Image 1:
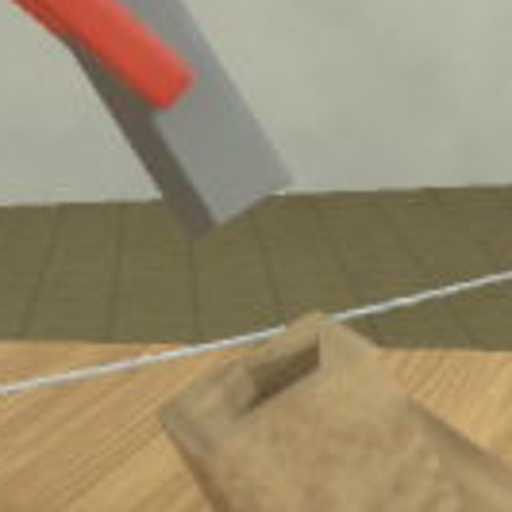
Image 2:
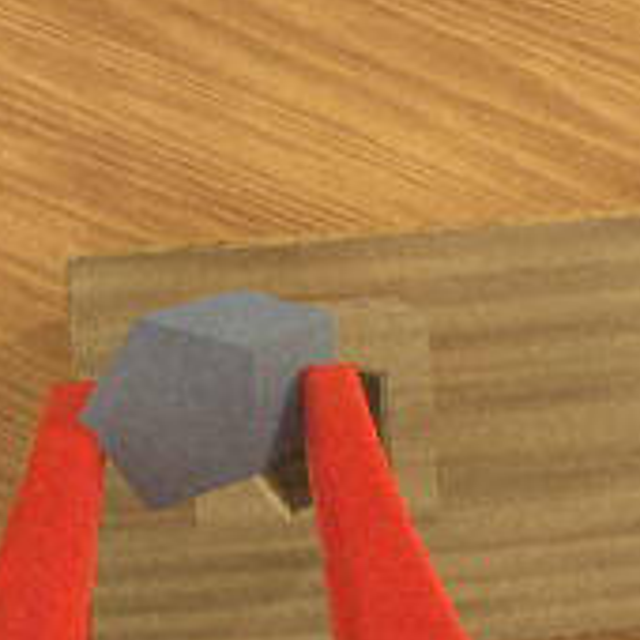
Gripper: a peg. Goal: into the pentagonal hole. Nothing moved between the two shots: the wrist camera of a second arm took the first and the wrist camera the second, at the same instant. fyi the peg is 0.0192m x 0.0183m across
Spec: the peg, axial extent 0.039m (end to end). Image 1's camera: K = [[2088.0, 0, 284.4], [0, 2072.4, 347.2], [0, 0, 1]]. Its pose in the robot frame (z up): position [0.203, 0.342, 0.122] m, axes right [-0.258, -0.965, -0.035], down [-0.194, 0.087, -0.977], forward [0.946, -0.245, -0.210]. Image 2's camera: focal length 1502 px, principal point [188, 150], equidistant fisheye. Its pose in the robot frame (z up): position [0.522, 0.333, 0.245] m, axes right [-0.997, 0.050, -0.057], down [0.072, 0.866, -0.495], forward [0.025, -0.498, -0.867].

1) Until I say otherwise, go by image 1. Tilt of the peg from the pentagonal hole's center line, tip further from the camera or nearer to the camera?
Nearer
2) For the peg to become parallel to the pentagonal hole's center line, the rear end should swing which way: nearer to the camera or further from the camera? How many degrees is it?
Nearer, 15°
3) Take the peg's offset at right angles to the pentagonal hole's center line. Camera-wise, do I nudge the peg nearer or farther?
nearer
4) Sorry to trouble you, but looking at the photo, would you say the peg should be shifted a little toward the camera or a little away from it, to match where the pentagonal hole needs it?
toward
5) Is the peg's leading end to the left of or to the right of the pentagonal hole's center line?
Right
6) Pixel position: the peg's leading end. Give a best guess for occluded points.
[245, 210]
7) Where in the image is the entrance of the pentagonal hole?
[260, 380]
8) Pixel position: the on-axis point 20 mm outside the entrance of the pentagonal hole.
[198, 273]
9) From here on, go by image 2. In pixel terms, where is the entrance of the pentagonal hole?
[313, 433]
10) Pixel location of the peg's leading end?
[268, 365]
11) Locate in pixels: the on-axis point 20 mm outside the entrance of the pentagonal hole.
[322, 456]
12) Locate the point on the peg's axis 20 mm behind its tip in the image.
[226, 387]
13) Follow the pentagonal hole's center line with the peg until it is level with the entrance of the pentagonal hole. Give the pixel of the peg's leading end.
[264, 348]
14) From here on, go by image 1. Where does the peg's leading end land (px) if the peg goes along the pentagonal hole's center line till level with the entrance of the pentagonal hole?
[315, 332]
